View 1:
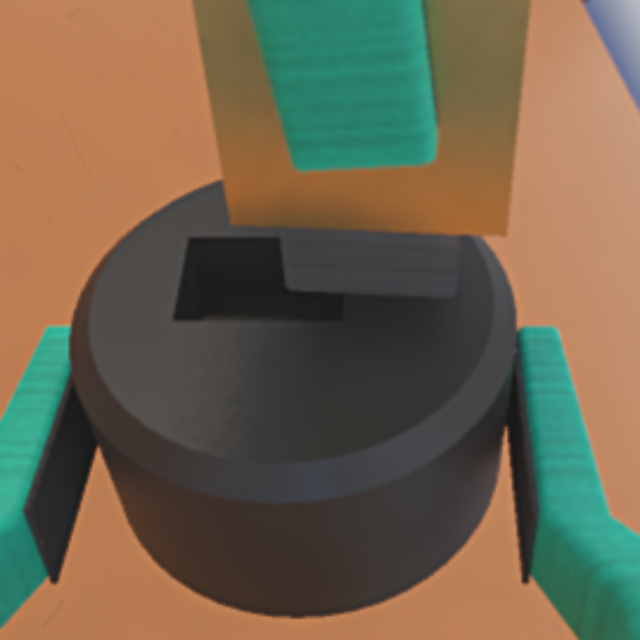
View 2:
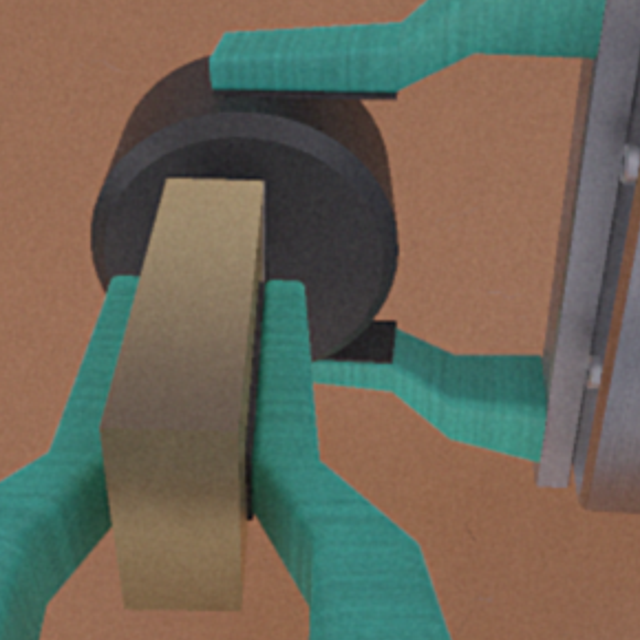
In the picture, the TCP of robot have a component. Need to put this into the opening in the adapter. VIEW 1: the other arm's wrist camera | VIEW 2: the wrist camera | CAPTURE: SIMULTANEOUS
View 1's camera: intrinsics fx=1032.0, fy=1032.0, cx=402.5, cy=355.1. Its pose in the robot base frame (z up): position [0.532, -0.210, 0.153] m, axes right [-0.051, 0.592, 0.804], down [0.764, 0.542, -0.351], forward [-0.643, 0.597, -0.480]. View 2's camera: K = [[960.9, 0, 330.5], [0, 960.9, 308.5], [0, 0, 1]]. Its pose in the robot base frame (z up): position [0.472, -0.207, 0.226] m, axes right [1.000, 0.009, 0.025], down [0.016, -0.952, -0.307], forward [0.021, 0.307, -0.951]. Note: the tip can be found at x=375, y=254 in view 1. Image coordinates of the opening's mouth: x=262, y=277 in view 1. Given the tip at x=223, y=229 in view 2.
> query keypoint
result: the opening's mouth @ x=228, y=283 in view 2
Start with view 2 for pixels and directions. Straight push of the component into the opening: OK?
Not yet. Twist the component 3.8 degrees counterclockwise, as seen from its rear end. Move the component 1.7 mm right and 11.2 mm to the far side. Then guide it straight in.

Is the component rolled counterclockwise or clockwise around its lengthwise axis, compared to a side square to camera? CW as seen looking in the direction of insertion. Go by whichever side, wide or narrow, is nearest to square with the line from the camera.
Counterclockwise
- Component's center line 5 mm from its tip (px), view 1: x=374, y=216
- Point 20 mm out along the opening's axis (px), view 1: x=238, y=112
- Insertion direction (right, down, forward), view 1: [0.00, 0.64, 0.76]
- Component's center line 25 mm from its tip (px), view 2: x=205, y=344
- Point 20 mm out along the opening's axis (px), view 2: x=216, y=371
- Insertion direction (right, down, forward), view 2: [-0.01, -0.58, 0.81]
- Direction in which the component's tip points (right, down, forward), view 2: [-0.01, -0.59, 0.81]
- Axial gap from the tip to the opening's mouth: 3.8 mm
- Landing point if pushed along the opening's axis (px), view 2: x=226, y=214
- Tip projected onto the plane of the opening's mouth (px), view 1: x=376, y=282
